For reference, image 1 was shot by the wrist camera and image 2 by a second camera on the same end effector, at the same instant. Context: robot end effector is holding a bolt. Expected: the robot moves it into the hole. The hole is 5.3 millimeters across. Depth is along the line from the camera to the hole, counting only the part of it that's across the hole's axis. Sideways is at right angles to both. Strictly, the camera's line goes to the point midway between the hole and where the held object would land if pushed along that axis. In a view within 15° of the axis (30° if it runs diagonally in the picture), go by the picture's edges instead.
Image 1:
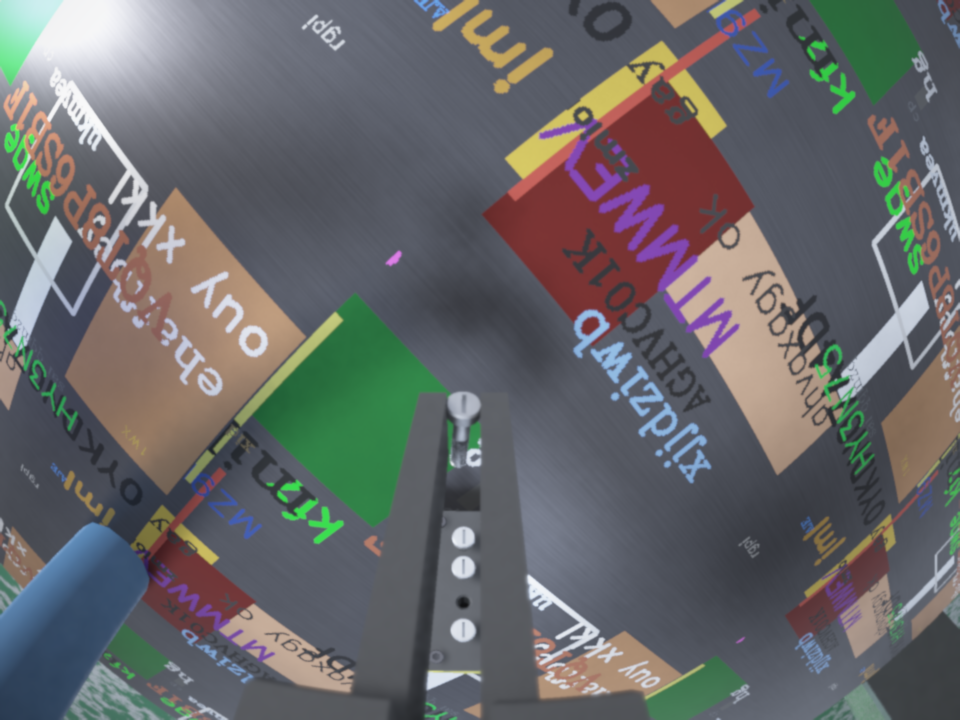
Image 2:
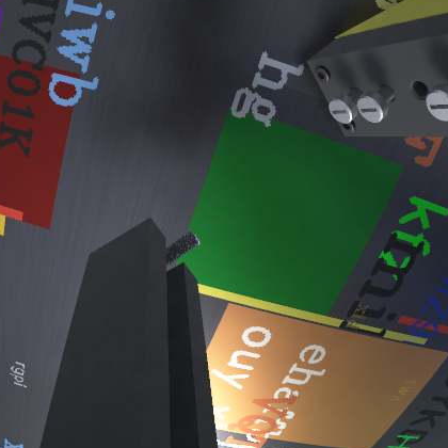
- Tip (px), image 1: (458, 461)
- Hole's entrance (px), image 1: (463, 602)
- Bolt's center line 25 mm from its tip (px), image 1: (463, 406)
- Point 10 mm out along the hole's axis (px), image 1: (463, 597)
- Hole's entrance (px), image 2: (419, 90)
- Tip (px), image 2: (195, 237)
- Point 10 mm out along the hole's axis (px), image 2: (403, 107)
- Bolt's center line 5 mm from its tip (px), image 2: (180, 247)
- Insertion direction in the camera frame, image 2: [0.75, -0.62, 0.23]
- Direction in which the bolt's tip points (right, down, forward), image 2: [0.83, -0.54, 0.14]
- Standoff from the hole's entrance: 72.5 mm
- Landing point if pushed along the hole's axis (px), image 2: (350, 98)
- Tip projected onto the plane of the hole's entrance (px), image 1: (462, 536)
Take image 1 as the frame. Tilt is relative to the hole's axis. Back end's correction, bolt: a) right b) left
b
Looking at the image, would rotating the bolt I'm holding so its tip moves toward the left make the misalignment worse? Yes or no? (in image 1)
Yes
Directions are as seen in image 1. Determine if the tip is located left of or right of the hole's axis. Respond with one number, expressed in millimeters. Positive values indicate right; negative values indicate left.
-1.1
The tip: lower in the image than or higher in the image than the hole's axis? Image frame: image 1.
Higher
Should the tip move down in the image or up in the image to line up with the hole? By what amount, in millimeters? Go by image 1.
Down, 29.9 mm
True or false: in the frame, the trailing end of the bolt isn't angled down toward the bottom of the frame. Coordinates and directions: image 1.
True
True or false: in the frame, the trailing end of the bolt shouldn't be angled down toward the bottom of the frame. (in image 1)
False
